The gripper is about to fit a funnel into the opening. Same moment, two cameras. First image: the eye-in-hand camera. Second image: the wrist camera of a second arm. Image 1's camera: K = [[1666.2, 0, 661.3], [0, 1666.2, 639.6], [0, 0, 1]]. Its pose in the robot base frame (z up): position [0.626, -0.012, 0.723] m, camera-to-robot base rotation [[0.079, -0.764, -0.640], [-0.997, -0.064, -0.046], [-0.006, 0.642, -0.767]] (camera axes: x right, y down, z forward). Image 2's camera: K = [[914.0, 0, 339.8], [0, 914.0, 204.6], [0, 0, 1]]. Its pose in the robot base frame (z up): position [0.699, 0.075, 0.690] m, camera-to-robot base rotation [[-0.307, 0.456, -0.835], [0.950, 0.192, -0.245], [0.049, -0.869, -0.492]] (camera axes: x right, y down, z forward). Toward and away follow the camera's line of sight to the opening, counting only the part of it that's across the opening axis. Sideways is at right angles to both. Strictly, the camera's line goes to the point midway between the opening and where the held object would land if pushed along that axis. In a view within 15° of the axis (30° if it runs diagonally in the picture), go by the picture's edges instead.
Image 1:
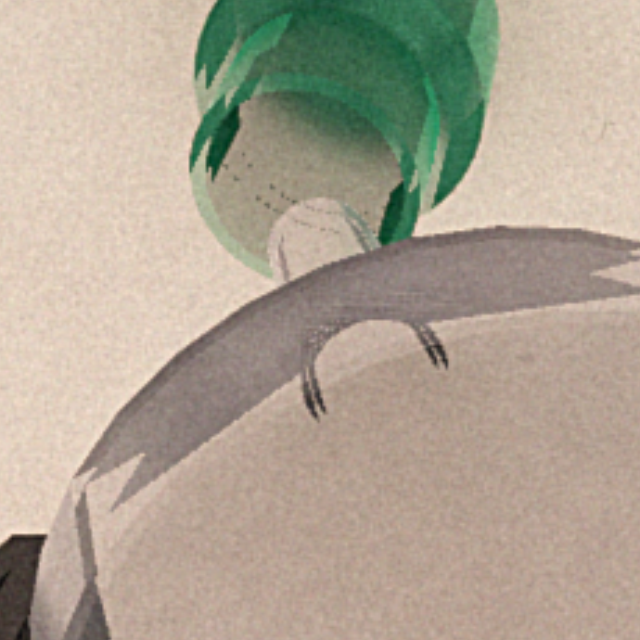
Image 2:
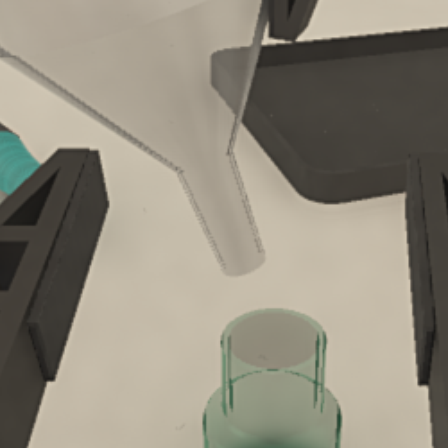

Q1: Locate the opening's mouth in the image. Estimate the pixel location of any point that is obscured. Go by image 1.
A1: (305, 186)
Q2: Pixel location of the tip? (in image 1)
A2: (320, 247)
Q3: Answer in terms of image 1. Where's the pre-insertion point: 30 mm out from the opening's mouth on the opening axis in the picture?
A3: (246, 337)
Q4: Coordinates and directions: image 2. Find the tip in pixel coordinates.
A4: (244, 264)
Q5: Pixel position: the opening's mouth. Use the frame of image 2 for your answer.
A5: (274, 339)
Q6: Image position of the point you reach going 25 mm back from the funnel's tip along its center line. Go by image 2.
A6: (201, 154)
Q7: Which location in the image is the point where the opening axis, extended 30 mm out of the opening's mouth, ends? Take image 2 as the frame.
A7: (276, 220)
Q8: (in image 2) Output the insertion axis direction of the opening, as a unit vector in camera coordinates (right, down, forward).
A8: [-0.05, 0.87, 0.49]
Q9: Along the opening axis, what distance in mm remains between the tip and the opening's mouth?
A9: 20.8 mm
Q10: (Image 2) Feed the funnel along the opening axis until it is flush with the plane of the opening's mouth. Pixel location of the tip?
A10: (244, 345)
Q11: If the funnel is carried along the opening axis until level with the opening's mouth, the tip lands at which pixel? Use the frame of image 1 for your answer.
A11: (355, 150)
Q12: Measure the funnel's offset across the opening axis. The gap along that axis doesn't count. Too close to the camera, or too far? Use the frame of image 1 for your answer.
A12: Too close.
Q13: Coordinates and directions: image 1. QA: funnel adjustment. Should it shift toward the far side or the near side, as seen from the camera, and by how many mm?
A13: Far side, 5.8 mm
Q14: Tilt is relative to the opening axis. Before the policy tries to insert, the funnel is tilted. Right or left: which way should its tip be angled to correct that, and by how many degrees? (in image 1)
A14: Right, 17.5 degrees
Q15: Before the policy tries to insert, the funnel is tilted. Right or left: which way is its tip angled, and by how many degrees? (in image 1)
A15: Left, 17.5 degrees
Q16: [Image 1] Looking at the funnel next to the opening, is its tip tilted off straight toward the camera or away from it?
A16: Its tip is tilted off away from the camera.
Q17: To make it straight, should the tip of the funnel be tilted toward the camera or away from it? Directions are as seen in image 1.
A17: The tip should be tilted 9.3° toward the camera.
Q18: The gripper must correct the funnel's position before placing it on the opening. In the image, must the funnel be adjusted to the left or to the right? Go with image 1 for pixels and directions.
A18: To the left
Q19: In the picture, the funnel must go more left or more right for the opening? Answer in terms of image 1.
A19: More left
